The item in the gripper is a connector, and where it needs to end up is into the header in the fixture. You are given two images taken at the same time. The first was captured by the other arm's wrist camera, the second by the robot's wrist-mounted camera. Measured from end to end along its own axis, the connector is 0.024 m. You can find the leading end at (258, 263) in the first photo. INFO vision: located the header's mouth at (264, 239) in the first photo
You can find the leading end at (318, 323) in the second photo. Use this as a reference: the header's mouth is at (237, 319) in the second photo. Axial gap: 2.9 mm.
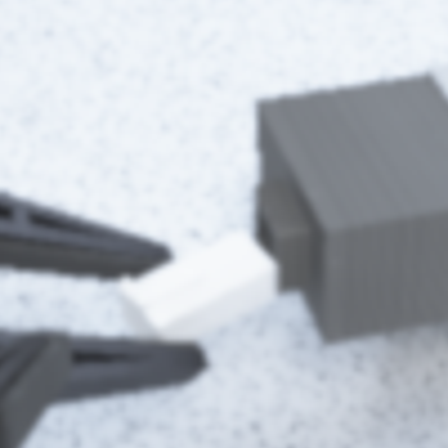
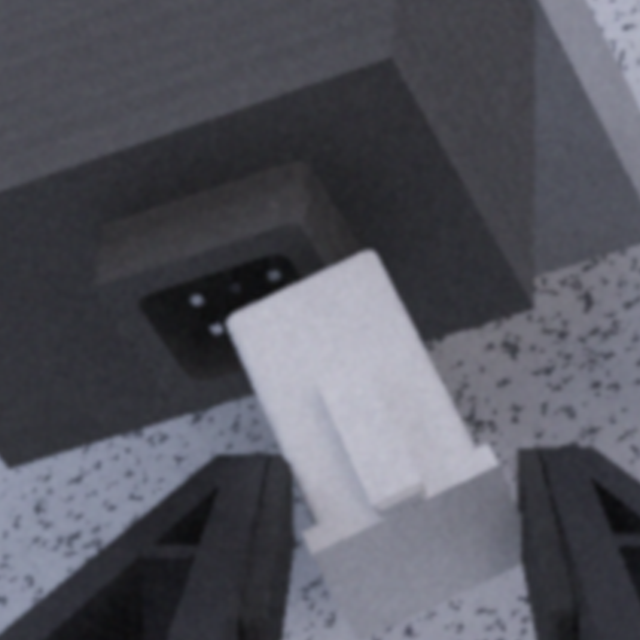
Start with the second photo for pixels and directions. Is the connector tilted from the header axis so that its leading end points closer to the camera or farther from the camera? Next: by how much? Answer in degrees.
7° farther
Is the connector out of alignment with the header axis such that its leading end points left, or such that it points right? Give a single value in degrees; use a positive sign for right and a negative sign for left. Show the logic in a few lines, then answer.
Leading end at (318, 323)
20 mm back along its center line: (407, 514)
If it were straight, that would be at (301, 543)
The difference has a component of 102.8 px right
At about 15.89 px/mm, that's 102.8 / 15.89 = 6.5 mm
Its back end leans asin(6.5 / 20) = 19° that way, so its leading end points left
So: -19
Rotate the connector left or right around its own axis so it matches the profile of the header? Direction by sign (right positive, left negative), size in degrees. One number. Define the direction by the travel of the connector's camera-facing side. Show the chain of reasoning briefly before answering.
Across its leading end, its midline runs from (244, 359) to (391, 288)
Matched to the header, that would run from (248, 364) to (388, 282)
So it's rolled about 6° right
So: -6
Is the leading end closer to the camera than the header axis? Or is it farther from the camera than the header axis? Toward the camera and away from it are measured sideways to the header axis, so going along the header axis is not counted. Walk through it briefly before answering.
The second photo: leading end at (318, 323), header at (237, 319)
The first photo: leading end at (258, 263), header at (264, 239)
Let g be the gap along the axis, d the offset away from the second photo's camera, and s the offset to the right in the second photo
s ≈ 5.5 mm
In the second photo it looks -0.3 mm out along the axis: 0.69 g + 0.72 d - 0.01 s = -0.3
In the first photo it looks 1.8 mm out along the axis: 0.98 g + 0.19 d - 0.08 s = 1.8
Solving: g = 2.9 mm, d = -3.1 mm
So: Closer
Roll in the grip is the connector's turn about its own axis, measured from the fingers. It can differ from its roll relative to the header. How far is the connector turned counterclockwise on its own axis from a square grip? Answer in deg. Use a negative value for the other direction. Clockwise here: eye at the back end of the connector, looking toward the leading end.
18
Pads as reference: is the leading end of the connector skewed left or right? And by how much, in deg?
17° left
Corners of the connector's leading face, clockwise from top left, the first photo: (239, 228), (276, 264), (277, 299), (240, 263)
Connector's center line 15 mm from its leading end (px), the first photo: (185, 300)
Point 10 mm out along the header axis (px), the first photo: (209, 249)
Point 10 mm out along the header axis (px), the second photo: (226, 422)
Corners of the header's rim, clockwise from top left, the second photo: (132, 299), (283, 250), (341, 339), (193, 385)
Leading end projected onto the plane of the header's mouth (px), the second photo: (320, 294)
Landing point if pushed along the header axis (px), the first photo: (274, 260)
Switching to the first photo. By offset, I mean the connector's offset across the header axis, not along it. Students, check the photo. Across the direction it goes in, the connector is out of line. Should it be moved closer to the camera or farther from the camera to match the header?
Farther
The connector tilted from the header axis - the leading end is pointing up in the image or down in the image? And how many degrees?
15° up
